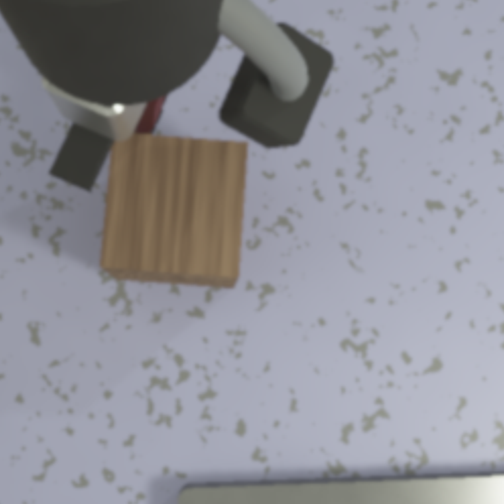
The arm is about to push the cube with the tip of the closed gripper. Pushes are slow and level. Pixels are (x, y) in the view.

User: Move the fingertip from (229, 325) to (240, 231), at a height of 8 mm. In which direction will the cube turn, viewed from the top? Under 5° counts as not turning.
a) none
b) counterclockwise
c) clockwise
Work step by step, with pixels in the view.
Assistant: In the view, it goes mostly up.
The center of mass is at (177, 216). Projected to the push's height, it's at (179, 224).
The push's line passes right of the center of mass.
Pushing up, right of the center of mass, turns it counterclockwise.
Answer: b
